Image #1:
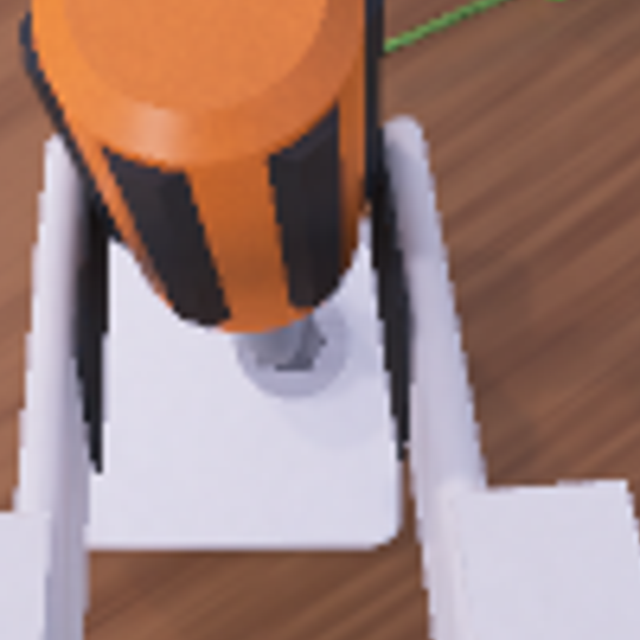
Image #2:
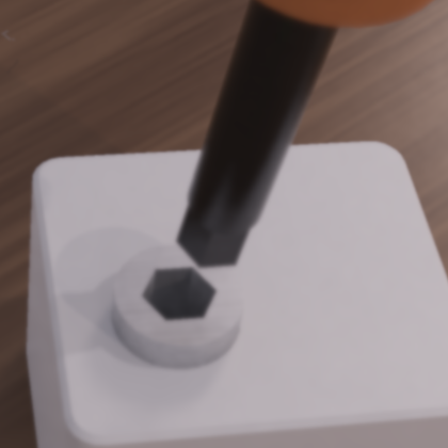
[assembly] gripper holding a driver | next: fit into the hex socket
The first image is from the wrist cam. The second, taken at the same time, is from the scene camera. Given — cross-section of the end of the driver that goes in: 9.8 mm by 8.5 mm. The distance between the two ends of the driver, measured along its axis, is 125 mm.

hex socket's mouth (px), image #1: (292, 341)
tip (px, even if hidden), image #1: (271, 338)
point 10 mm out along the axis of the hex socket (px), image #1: (292, 341)
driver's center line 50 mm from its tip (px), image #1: (251, 249)
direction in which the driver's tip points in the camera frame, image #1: [0.06, 0.37, 0.93]
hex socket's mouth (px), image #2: (179, 293)
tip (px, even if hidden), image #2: (211, 241)
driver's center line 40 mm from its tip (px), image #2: (276, 60)
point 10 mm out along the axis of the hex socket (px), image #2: (186, 244)
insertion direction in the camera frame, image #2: [-0.09, 0.70, 0.71]
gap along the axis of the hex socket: 10.9 mm
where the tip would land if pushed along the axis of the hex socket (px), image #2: (202, 294)
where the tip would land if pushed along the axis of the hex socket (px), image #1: (272, 339)
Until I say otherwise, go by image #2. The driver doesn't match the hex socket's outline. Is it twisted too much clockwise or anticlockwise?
anticlockwise
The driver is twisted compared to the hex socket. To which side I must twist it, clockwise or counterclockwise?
Clockwise
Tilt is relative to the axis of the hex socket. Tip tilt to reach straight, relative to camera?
11° toward the camera.
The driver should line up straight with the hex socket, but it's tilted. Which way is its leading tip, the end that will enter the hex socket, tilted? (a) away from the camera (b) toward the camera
a
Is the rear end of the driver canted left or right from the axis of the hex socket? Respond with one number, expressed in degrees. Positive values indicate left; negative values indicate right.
-6
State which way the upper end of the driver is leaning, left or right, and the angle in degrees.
Right, 6 degrees
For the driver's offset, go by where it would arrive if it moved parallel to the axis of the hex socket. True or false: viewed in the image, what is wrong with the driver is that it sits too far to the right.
True
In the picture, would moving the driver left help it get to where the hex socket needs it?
Yes
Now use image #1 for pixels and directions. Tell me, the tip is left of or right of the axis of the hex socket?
left
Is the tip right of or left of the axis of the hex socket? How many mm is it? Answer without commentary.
left, 3.1 mm
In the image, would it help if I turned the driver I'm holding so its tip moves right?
No
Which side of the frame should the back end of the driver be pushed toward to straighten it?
Right
